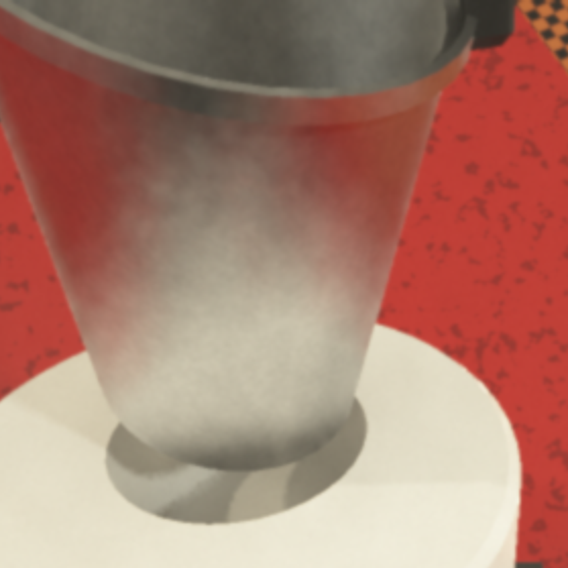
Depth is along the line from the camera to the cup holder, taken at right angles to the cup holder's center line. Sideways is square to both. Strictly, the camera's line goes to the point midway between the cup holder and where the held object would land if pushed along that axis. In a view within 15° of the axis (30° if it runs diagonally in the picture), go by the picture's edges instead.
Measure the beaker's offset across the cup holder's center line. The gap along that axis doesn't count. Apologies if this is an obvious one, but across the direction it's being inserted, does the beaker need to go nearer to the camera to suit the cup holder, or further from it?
nearer

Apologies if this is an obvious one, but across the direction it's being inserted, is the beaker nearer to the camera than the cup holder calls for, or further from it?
further

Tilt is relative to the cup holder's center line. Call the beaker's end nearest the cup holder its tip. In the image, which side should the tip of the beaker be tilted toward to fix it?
Right

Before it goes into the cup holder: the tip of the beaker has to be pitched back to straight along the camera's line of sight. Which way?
Toward the lens

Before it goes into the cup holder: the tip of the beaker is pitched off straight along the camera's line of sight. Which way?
Away from the lens

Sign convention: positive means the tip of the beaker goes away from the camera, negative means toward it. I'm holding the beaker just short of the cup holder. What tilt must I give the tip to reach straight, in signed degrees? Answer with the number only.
-16

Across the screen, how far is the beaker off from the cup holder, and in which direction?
1.7 mm to the right

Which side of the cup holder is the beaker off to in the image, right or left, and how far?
Right, 1.7 mm

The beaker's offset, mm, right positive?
1.7 mm
